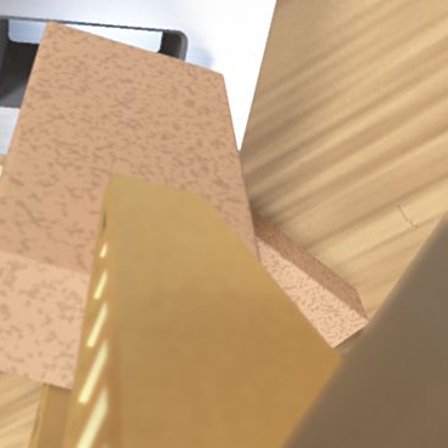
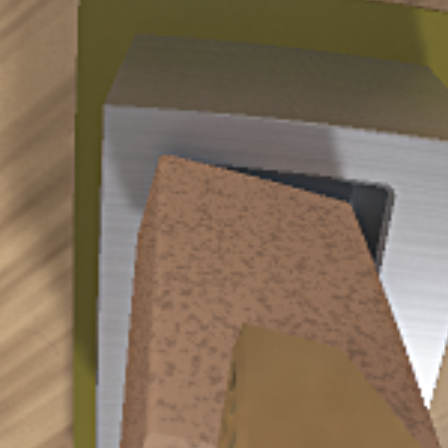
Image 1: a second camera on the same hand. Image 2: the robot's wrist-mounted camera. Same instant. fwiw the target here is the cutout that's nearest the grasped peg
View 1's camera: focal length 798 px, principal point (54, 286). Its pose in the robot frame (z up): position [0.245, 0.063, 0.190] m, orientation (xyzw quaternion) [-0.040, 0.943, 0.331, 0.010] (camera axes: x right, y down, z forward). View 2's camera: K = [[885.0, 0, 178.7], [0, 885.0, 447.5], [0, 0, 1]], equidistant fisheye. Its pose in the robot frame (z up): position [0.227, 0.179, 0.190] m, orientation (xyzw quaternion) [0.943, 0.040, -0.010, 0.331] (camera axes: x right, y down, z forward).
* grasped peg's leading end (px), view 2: (244, 222)
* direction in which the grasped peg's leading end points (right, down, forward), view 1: [0.09, -0.60, 0.80]
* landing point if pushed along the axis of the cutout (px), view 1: (122, 82)
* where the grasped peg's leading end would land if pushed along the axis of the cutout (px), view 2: (244, 214)
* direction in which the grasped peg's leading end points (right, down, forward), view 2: [0.00, -0.65, 0.76]
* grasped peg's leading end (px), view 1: (123, 89)
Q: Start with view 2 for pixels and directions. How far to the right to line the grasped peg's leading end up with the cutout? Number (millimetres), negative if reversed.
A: 6.5
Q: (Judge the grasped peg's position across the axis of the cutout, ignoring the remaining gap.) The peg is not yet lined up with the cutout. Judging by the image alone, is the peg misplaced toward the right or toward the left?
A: Toward the left
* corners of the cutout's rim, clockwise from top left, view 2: (190, 168), (390, 190), (372, 278), (183, 259)
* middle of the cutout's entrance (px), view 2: (285, 224)
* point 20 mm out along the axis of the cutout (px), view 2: (293, 281)
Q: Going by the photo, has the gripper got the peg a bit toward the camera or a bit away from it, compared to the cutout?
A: A bit toward the camera, 2.3 mm.
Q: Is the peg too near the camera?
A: Yes
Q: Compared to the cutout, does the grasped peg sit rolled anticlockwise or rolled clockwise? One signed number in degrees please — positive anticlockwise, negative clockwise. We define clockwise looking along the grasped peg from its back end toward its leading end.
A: -11
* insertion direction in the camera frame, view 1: [0.05, -0.62, 0.78]
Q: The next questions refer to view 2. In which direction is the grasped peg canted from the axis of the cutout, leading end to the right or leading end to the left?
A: left
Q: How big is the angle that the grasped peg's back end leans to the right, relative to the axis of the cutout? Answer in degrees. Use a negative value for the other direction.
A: 2
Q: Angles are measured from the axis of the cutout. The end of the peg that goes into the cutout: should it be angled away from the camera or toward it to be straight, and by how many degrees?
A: Away from the camera, 2°
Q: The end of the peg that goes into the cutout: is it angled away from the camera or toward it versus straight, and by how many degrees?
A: Toward the camera, 2°
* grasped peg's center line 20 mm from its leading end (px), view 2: (253, 284)
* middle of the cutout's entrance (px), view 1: (84, 74)
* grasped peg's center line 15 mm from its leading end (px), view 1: (120, 128)
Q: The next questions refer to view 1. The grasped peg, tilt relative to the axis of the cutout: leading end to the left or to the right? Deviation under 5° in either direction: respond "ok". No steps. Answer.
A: ok
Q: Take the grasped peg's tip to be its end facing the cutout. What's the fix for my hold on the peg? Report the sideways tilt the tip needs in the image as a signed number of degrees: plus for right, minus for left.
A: -3°
